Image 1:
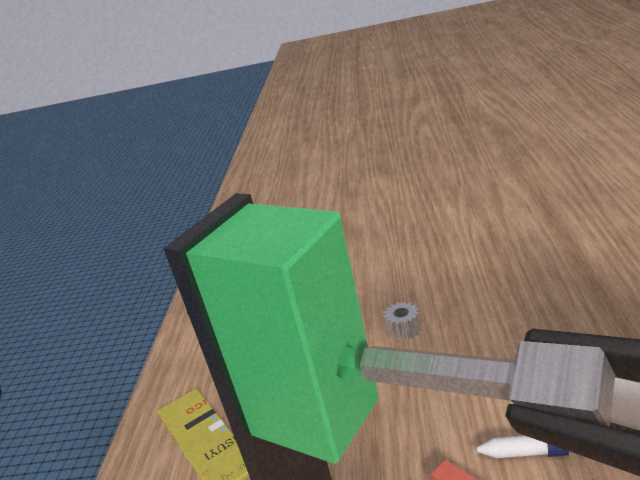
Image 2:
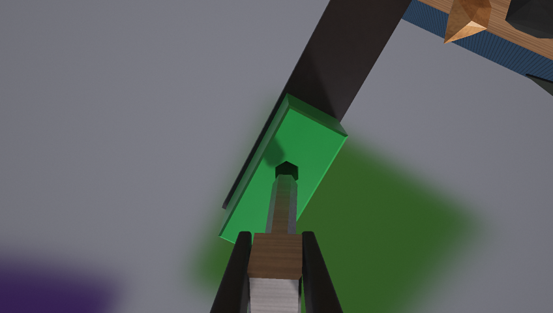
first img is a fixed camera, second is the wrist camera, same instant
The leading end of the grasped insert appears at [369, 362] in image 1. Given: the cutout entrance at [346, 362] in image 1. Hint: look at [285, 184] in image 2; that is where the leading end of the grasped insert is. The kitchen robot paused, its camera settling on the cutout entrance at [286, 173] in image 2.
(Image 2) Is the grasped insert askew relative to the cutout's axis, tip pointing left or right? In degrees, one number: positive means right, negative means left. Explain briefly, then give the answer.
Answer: Tip at [285, 184]
50 mm back along its center line: [278, 249]
If it were straight, that would be at [287, 235]
The difference has a component of 9.4 px left
At about 2.68 px/mm, that's 9.4 / 2.68 = 3.5 mm
Its back end leans asin(3.5 / 50) = 4° that way, so its tip points right
=> 4

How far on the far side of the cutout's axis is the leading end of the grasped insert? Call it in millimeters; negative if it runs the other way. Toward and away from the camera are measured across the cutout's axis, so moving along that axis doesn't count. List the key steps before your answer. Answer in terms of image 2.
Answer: Image 2: tip at [285, 184], cutout at [286, 173]
Image 1: tip at [369, 362], cutout at [346, 362]
Let g be the gap along the axis, d the offset away from image 2's camera, and s the offset to the right in image 2
s ≈ -1.1 mm
In image 2 it looks 5.3 mm out along the axis: 0.35 g + 0.94 d + 0.01 s = 5.3
In image 1 it looks 7.7 mm out along the axis: 0.88 g - 0.46 d - 0.1 s = 7.7
Solving: g = 9.7 mm, d = 2.0 mm
=> 2.0

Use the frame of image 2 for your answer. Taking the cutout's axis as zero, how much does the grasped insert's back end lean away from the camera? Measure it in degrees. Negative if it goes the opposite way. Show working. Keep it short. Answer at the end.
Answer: If it were straight, the grasped insert would be seen about 22° from end-on
It's seen about 29° from end-on
Its back end leans 29 - 22 = 7° farther from the camera, so its tip points closer to the camera
=> 7
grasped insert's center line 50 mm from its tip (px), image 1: [517, 380]
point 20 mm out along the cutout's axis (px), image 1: [398, 374]
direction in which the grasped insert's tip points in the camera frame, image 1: [-0.80, 0.02, 0.59]
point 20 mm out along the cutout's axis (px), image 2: [287, 188]
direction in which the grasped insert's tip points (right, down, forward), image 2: [0.07, -0.42, 0.90]
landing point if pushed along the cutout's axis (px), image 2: [284, 177]
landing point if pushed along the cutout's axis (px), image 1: [345, 357]

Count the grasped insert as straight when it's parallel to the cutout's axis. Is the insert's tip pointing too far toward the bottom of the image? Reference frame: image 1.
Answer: Yes
